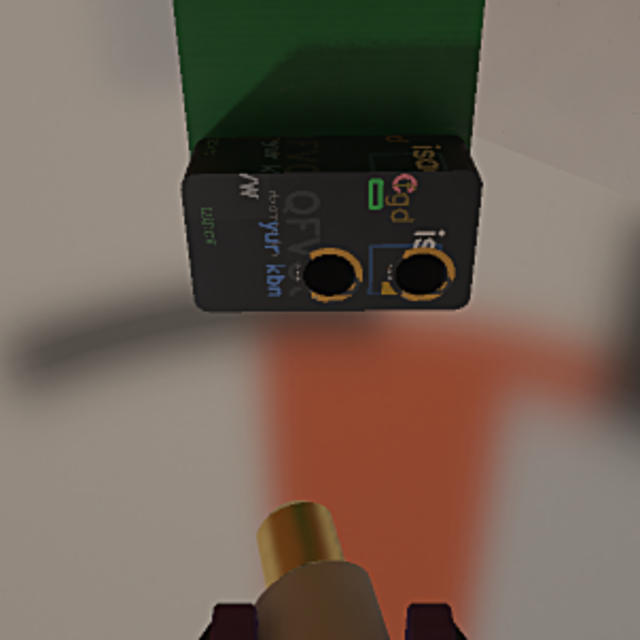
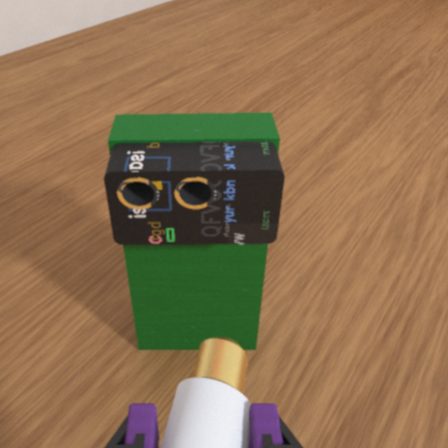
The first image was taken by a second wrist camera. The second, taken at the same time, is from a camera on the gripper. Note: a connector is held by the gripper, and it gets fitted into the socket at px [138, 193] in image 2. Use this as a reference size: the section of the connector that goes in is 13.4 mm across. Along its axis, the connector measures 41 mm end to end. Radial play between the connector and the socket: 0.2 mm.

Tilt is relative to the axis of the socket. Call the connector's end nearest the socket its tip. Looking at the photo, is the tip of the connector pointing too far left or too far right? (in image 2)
It's pointing too far right.
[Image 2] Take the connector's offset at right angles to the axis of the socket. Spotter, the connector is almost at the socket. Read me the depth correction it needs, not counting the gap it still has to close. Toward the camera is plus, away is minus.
-4.1 mm
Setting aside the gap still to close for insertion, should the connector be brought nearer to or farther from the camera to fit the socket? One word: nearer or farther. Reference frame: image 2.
farther
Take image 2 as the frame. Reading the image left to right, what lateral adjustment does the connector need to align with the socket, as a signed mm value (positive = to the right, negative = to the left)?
-31.3 mm
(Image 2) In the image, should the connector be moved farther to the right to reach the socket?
No
